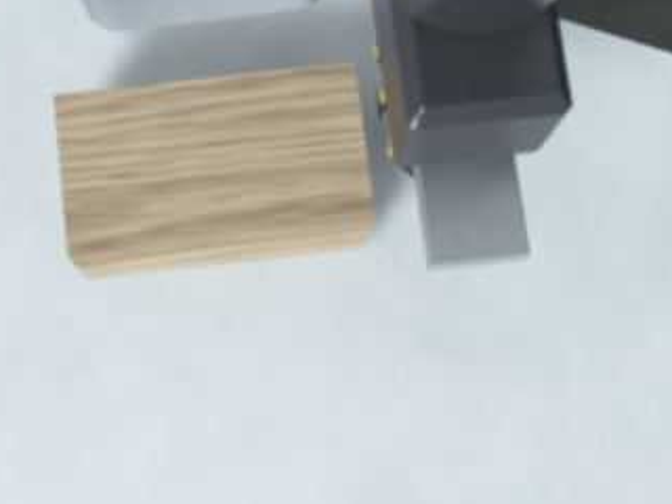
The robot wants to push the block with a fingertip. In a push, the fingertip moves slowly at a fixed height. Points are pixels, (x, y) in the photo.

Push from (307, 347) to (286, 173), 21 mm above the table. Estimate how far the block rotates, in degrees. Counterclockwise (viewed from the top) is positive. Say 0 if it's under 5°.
28
